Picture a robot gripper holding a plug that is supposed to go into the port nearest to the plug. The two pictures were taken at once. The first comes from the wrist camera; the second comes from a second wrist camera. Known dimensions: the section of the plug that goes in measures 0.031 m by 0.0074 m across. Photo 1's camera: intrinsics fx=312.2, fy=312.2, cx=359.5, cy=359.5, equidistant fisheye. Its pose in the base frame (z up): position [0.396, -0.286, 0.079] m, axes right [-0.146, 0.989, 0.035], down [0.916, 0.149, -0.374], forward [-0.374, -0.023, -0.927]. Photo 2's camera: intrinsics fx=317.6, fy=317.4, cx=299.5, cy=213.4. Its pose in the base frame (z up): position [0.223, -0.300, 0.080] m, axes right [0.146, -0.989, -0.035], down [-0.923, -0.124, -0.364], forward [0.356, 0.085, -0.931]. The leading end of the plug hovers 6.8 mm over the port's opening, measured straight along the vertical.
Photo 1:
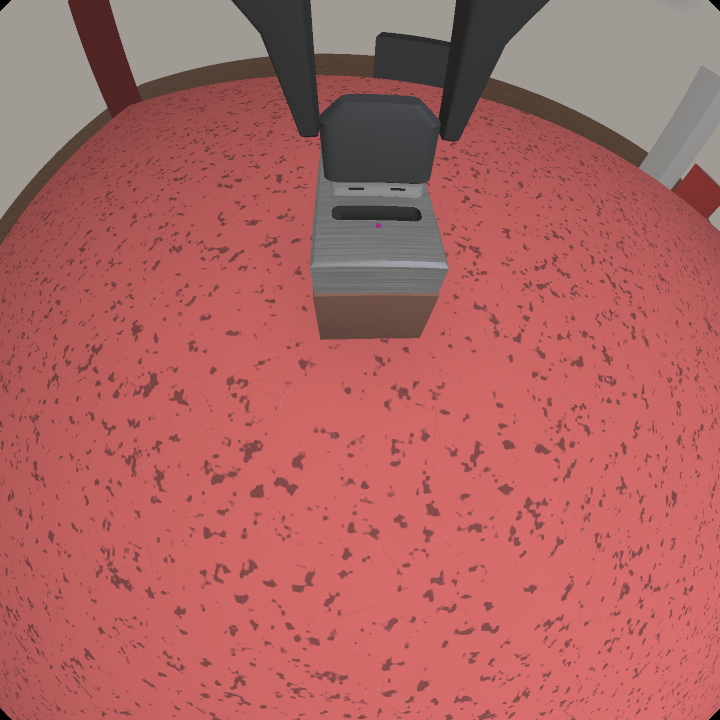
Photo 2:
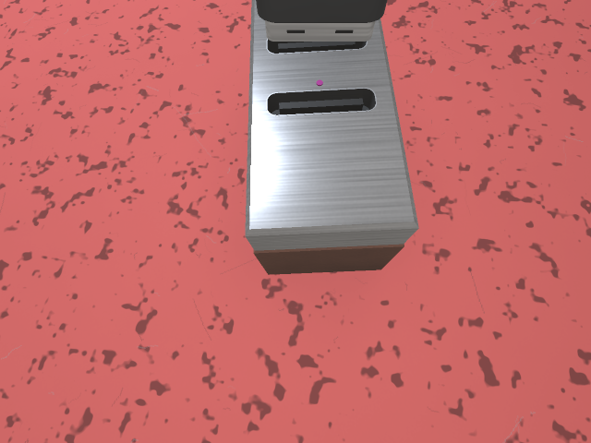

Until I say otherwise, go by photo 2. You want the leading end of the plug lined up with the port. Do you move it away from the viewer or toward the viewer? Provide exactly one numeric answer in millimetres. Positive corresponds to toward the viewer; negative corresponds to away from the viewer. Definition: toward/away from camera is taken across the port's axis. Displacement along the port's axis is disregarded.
-4.5

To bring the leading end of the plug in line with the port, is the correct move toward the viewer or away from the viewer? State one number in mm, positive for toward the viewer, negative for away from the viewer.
-4.5

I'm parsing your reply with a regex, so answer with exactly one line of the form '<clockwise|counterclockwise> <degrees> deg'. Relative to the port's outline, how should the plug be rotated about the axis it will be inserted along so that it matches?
counterclockwise 2 deg

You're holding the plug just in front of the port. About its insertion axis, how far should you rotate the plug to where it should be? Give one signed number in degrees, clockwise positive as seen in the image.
-2°

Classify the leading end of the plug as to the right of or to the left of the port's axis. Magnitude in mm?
0.7 mm right
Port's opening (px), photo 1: (377, 212)
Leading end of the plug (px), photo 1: (376, 190)
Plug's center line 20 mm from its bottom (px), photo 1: (378, 140)
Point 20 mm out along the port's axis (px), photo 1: (381, 165)
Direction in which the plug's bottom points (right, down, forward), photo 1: [0.00, 0.37, 0.93]
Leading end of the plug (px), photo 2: (319, 33)
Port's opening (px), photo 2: (316, 41)
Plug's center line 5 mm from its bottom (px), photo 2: (319, 17)
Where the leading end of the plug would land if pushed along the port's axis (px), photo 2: (318, 52)
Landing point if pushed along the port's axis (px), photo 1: (375, 204)

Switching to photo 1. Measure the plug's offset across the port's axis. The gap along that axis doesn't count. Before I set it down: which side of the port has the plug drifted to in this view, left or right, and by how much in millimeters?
Left, 1.0 millimeters

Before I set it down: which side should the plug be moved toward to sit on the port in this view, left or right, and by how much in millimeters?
Right, 1.0 millimeters
